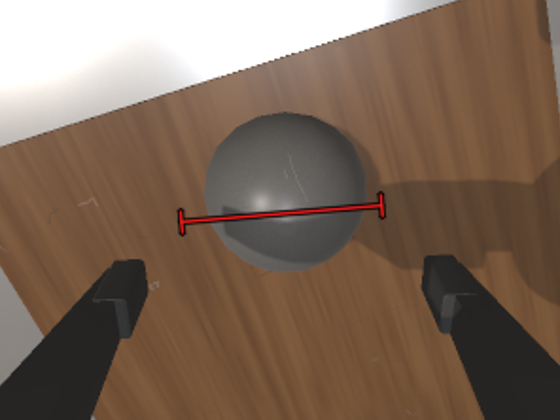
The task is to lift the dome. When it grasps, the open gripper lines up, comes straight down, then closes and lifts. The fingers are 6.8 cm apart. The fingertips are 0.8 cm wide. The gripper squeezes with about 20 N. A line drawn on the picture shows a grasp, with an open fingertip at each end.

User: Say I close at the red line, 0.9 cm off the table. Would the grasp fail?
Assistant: No
